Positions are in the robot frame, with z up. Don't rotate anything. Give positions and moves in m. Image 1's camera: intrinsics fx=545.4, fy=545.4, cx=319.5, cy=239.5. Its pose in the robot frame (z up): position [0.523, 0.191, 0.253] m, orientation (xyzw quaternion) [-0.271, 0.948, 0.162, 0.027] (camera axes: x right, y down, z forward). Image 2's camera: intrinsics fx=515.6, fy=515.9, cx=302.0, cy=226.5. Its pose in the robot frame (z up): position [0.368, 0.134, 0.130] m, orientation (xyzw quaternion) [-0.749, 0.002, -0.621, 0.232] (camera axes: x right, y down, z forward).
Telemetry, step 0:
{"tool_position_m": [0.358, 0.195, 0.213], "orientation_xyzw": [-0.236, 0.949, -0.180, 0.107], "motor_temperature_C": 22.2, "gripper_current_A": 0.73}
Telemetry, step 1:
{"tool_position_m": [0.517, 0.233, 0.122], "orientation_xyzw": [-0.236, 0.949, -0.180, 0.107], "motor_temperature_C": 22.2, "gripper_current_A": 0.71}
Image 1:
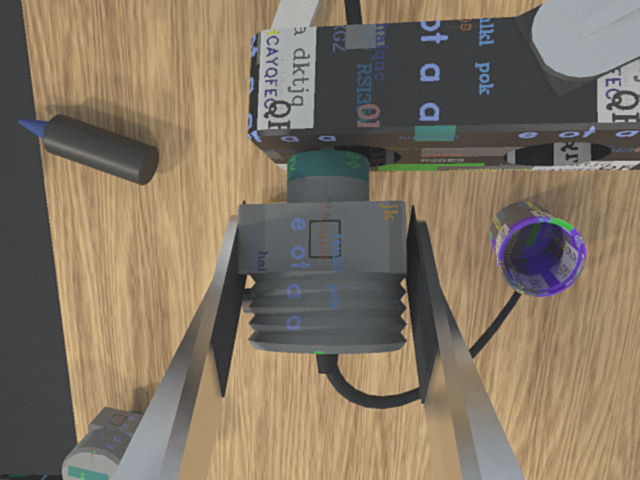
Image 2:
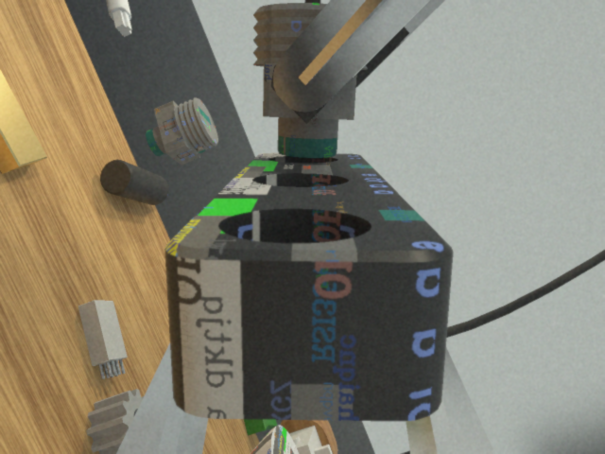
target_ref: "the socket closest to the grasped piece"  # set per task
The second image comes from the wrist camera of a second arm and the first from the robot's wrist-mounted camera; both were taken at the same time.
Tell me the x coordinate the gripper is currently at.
0.517

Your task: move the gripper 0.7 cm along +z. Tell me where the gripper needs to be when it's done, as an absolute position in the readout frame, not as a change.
[0.517, 0.233, 0.129]

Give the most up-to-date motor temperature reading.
22.2 C

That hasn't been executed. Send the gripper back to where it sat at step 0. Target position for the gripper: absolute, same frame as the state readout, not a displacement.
[0.358, 0.195, 0.213]
